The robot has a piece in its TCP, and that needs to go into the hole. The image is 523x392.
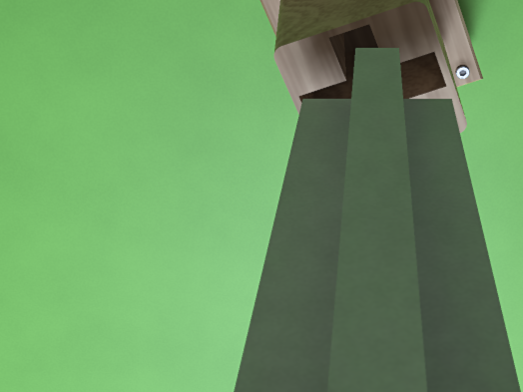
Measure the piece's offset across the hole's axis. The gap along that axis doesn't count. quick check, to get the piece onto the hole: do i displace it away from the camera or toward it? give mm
toward the camera, 1.3 mm
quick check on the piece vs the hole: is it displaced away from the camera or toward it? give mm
away from the camera, 1.3 mm
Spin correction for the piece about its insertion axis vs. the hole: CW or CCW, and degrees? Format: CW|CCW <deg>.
CCW 19.0
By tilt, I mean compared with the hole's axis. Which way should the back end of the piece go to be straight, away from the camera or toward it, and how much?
Away from the camera, 9.4 degrees.
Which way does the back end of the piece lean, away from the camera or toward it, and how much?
Toward the camera, 9.4 degrees.
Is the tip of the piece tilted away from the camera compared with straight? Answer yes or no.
yes
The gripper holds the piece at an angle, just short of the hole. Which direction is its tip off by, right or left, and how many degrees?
Right, 2.4 degrees
